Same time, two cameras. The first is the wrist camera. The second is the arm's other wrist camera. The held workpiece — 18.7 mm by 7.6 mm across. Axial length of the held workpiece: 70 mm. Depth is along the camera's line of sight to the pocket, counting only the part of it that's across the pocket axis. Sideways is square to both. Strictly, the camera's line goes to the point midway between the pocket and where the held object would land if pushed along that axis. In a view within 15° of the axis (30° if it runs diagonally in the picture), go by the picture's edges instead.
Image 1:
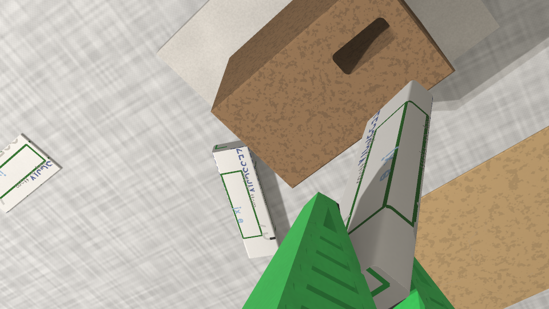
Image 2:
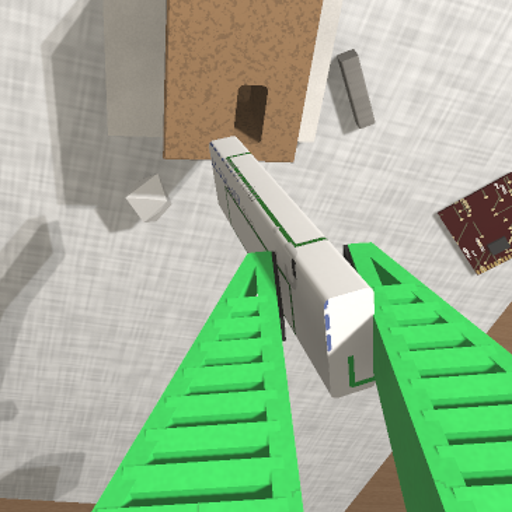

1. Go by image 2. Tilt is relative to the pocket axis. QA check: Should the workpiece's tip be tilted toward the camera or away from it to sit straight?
The tip should be tilted 9° toward the camera.
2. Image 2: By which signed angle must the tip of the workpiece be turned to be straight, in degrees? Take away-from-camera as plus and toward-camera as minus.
-9°
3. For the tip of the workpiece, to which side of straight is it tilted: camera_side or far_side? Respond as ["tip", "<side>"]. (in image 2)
["tip", "far_side"]
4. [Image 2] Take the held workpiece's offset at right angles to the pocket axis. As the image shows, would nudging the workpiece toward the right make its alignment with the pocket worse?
No
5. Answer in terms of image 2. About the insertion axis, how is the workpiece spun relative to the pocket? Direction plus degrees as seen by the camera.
CCW 11°
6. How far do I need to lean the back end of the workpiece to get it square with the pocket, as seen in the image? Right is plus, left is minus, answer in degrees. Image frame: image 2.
-12°
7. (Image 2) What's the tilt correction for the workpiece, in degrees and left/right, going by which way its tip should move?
12° right
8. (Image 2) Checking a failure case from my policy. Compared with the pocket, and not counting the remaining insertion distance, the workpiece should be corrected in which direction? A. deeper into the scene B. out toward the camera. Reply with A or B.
A
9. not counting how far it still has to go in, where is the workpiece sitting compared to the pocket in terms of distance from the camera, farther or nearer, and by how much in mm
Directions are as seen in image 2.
nearer, 2.4 mm
